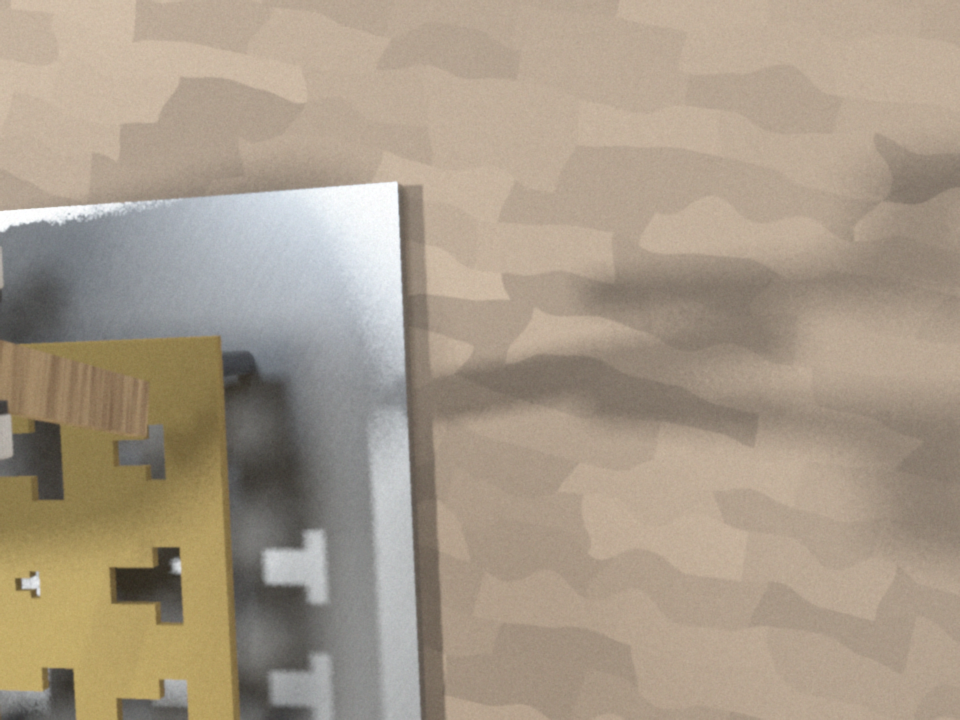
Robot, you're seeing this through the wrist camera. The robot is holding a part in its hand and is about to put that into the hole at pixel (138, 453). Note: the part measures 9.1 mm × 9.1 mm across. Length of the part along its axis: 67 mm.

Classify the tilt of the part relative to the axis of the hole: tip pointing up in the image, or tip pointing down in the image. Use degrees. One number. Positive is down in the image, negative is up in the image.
12

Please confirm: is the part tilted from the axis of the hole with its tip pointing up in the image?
no

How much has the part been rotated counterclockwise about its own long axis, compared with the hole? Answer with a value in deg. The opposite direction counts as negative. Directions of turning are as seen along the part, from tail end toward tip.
0

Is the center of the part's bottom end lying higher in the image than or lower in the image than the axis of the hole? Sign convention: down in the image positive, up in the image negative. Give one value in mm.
-8

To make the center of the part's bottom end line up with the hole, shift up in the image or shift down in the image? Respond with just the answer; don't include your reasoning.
down

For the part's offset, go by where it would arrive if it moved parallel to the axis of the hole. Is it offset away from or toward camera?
Toward

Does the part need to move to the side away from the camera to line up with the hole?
Yes

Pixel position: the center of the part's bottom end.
(123, 409)

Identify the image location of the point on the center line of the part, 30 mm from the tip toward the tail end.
(4, 383)

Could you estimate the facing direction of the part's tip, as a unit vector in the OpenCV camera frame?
[0.21, 0.17, 0.96]

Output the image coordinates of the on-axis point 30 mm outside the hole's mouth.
(35, 478)

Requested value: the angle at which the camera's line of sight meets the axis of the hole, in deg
31°

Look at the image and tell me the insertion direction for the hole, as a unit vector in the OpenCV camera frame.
[0.20, -0.04, 0.98]

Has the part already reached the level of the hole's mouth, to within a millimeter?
no

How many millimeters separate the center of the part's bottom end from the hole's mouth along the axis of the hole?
15 mm

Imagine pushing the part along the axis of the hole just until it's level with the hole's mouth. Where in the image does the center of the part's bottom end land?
(169, 402)
